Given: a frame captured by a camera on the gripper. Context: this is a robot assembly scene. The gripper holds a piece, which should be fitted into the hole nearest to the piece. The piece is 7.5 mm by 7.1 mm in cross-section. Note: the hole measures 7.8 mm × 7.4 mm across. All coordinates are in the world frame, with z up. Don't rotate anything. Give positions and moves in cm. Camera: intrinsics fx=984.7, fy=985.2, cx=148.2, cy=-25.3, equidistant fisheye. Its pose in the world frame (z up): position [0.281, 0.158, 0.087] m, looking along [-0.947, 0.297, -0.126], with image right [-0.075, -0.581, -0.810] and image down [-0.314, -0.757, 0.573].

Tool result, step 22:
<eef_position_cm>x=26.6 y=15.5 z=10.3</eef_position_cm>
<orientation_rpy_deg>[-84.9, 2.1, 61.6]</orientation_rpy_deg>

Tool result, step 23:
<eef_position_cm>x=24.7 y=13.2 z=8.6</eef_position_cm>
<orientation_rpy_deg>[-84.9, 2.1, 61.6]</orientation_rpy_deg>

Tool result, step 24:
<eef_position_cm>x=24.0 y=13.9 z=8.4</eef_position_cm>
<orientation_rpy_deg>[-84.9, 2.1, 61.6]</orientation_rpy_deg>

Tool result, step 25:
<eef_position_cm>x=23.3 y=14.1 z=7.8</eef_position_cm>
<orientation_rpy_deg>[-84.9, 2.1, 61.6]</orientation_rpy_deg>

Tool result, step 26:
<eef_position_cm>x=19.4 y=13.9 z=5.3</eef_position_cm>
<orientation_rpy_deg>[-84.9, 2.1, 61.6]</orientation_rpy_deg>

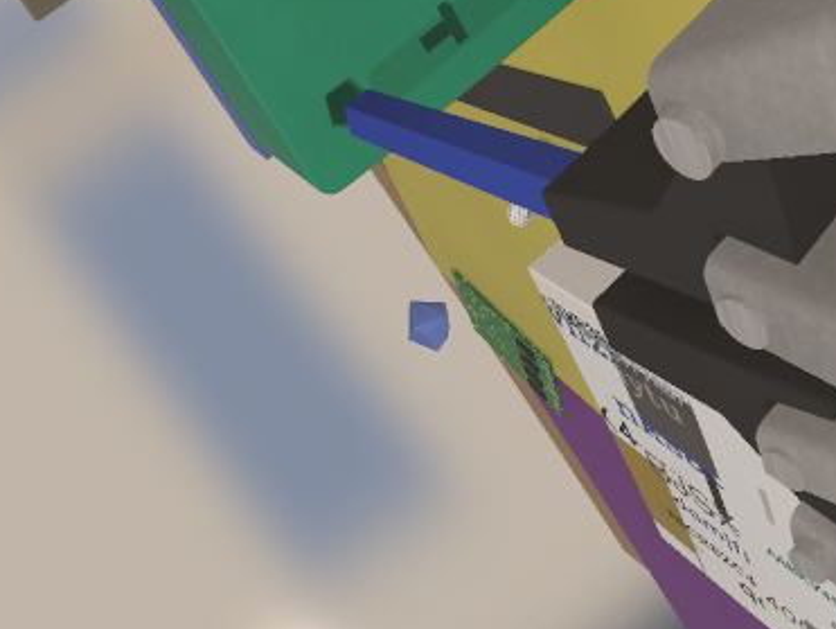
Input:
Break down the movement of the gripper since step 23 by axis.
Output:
x=-5.3 y=0.7 z=-3.3

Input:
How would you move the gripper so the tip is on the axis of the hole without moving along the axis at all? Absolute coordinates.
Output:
x=19.4 y=14.0 z=5.3

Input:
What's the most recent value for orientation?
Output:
[-84.9, 2.1, 61.6]
